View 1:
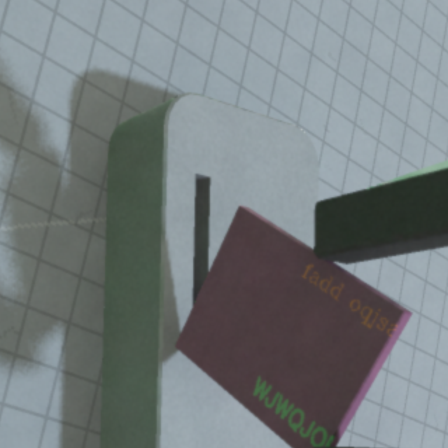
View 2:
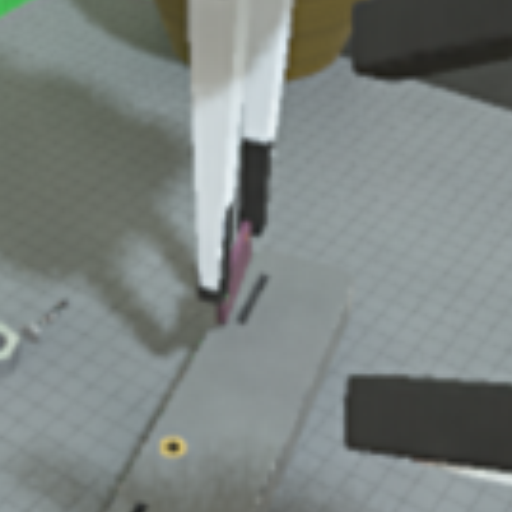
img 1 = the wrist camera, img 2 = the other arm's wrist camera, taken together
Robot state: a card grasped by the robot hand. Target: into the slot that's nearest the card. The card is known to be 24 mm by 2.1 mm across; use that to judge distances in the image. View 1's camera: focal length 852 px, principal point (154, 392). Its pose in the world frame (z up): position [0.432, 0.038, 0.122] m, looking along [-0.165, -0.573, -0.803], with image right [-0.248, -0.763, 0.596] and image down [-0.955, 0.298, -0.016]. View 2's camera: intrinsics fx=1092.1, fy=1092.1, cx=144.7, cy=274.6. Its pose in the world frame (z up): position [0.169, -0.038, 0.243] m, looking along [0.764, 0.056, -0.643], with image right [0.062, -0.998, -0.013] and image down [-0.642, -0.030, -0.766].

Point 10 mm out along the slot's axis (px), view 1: (243, 242)
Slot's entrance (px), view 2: (252, 298)
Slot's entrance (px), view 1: (201, 251)
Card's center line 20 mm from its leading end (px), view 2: (233, 272)
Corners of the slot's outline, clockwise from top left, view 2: (260, 273), (269, 275), (243, 324), (234, 322)
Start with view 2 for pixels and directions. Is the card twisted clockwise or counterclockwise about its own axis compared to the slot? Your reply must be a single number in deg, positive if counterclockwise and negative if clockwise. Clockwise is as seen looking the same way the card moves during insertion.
0
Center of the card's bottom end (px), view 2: (235, 289)
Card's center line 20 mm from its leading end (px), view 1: (299, 346)
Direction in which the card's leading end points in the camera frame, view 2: [0.11, 0.27, 0.96]
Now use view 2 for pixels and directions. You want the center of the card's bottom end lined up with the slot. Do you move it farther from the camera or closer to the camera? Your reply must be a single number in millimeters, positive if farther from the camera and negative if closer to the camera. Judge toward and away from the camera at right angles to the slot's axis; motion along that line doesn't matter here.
4.2
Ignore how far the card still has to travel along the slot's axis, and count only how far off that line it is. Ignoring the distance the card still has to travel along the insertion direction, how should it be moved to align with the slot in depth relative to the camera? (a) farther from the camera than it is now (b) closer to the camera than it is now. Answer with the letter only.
a
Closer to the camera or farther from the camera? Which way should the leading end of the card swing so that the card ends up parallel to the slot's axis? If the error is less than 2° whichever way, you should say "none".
Closer
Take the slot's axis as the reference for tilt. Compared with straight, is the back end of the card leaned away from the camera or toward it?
Toward the camera
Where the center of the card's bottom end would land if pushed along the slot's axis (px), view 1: (181, 283)
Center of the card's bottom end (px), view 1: (209, 278)
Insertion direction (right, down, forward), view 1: [-0.60, 0.02, 0.80]
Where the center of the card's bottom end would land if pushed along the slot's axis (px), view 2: (234, 306)
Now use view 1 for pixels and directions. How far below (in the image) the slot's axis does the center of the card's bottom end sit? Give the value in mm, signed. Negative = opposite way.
4.3
